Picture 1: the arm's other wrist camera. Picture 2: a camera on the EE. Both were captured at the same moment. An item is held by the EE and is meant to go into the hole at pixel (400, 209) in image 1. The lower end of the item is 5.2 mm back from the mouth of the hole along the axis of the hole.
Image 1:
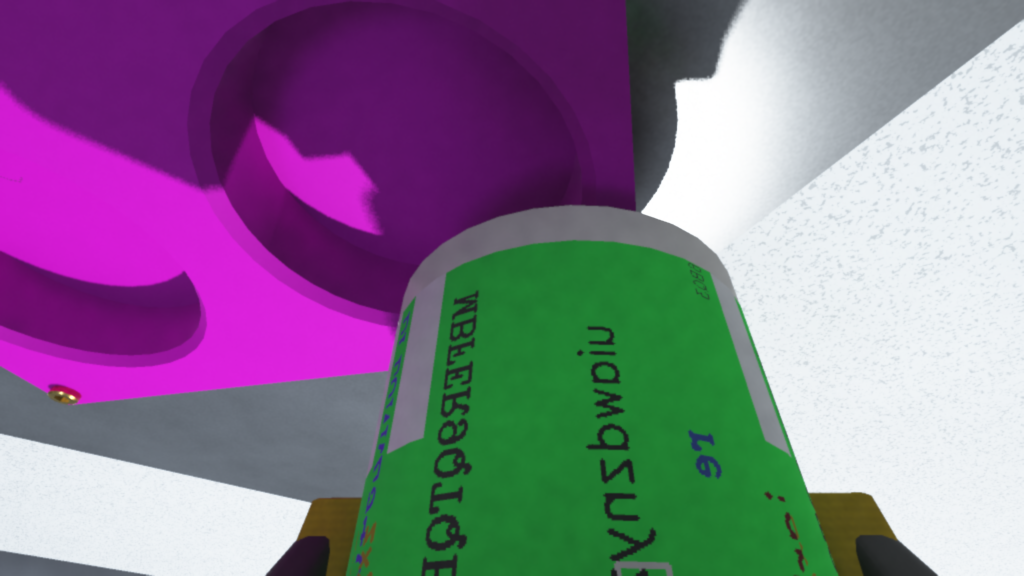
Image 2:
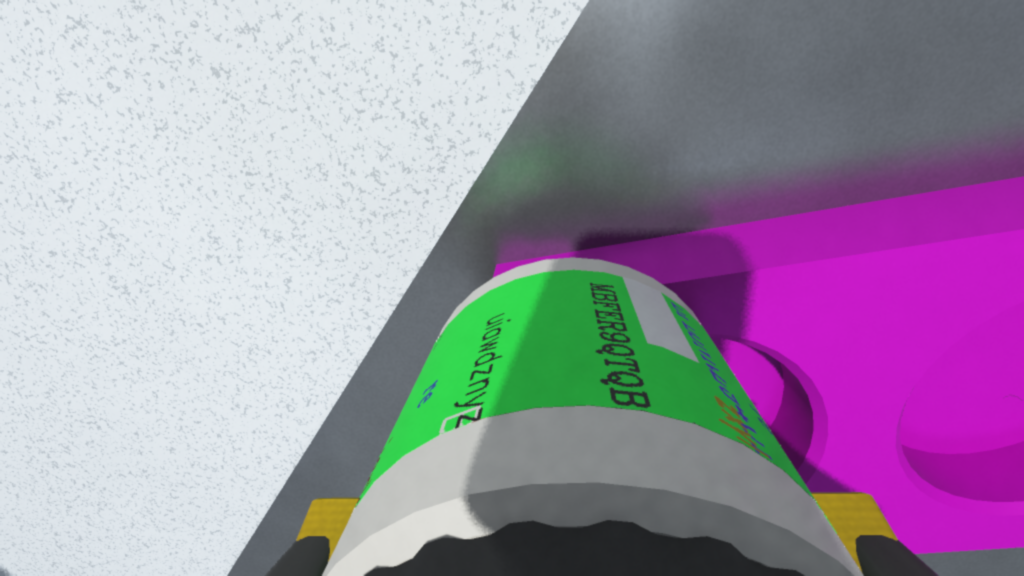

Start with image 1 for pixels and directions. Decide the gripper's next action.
Tilt the item's back end 4 degrees to the near side, pivoting on its leading end. Shift the item 28.9 mm left and 16.4 mm to the near side. Then guide it straight in.

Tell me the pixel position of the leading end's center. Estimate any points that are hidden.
[563, 318]

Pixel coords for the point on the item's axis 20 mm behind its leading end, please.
[569, 425]

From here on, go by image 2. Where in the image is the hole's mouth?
[682, 449]

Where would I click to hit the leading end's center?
[569, 387]

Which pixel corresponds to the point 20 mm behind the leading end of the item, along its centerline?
[572, 456]

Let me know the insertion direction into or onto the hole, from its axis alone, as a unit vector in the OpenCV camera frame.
[0.07, -0.44, 0.90]

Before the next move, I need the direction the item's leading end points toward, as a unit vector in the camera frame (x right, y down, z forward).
[0.08, -0.37, 0.93]

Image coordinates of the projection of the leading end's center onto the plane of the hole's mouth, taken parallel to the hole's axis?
[568, 371]

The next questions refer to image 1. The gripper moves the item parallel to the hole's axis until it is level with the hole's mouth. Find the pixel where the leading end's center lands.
[561, 296]
